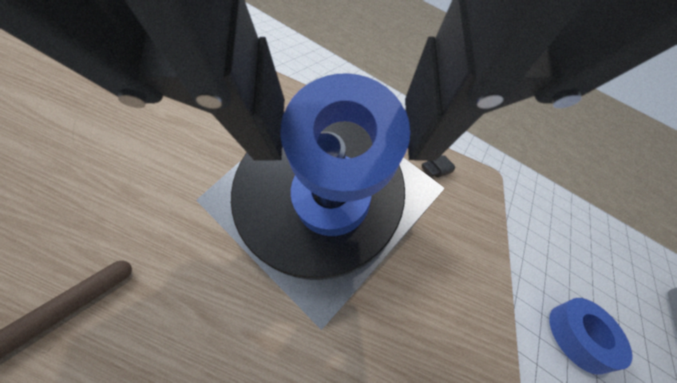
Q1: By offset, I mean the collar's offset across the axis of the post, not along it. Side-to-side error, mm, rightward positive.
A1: 7 mm

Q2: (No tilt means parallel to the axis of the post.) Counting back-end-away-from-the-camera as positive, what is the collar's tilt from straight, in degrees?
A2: -6 degrees

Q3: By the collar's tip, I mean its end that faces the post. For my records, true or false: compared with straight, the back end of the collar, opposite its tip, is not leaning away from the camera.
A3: True

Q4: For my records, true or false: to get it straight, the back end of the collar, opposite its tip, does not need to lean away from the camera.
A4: False

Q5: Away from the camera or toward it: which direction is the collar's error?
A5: Toward the camera.

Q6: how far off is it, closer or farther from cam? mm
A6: closer, 3 mm
